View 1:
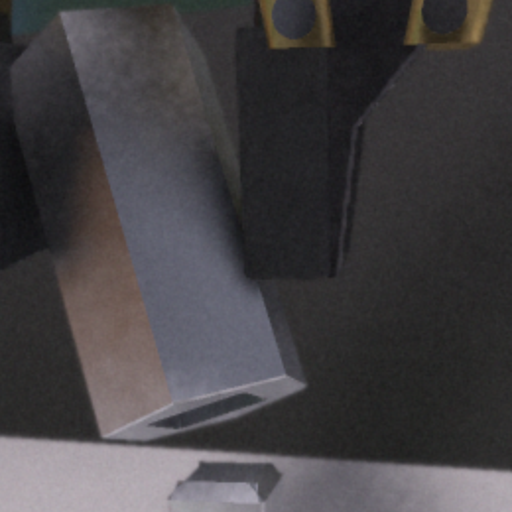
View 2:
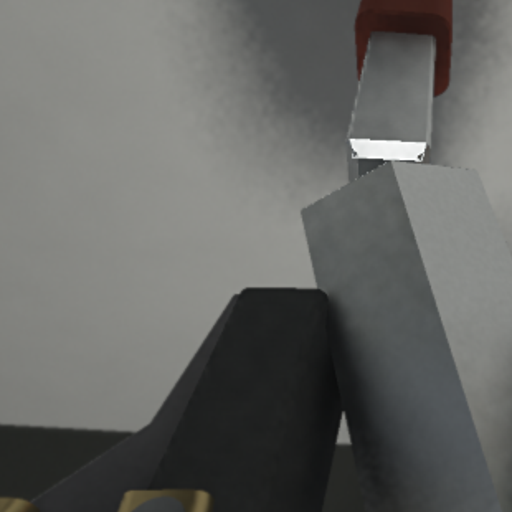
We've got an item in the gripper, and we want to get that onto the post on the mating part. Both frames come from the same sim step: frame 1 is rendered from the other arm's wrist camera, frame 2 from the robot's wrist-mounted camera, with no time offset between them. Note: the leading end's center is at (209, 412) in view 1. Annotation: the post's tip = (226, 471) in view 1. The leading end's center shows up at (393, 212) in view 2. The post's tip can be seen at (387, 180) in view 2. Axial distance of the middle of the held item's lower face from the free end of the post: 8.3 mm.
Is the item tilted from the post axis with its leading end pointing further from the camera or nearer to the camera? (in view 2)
Nearer
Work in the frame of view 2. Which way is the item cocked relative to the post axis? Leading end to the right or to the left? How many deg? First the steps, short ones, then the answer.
Leading end at (393, 212)
30 mm back along its center line: (456, 421)
If it were straight, that would be at (371, 412)
The difference has a component of 91.5 px to the right
At about 8.83 px/mm, that's 91.5 / 8.83 = 10.4 mm
Its back end leans asin(10.4 / 30) = 20° that way, so its leading end points to the left
Answer: 20° left
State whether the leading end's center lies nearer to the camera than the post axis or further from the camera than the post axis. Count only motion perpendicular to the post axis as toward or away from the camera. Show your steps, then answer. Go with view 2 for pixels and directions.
View 2: leading end at (393, 212), post at (387, 180)
View 1: leading end at (209, 412), post at (226, 471)
Let g be the gap along the axis, d the offset away from view 2's camera, and s the offset to the right in view 2
s ≈ 1.4 mm
In view 2 it looks 4.5 mm out along the axis: 0.67 g + 0.74 d - 0.01 s = 4.5
In view 1 it looks 7.7 mm out along the axis: 0.96 g + 0.27 d + 0.11 s = 7.7
Solving: g = 8.2 mm, d = -1.4 mm
Answer: Nearer
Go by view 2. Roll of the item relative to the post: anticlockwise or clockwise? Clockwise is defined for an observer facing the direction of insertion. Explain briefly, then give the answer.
Across its leading end, its midline runs from (308, 233) to (471, 193)
Matched to the post, that would run from (307, 231) to (471, 195)
So it's rolled about 2° anticlockwise
Answer: Anticlockwise
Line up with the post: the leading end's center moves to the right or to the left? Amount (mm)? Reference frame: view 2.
1.4 mm left
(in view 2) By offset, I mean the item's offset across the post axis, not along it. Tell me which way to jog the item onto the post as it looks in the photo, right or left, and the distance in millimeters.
Left, 1.4 millimeters
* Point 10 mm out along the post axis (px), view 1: (222, 396)
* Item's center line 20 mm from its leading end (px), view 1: (166, 265)
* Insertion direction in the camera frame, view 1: [0.03, 0.97, 0.22]
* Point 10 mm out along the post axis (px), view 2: (381, 227)
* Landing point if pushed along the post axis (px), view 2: (397, 175)
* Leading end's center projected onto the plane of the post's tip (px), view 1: (212, 474)
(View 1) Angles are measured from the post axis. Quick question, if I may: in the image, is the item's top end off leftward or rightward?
It is off 13° leftward.
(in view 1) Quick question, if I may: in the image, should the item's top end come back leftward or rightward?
It should come back 13° rightward.
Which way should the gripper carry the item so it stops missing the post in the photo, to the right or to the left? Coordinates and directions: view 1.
It should carry it to the right.
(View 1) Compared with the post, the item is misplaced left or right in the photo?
Left
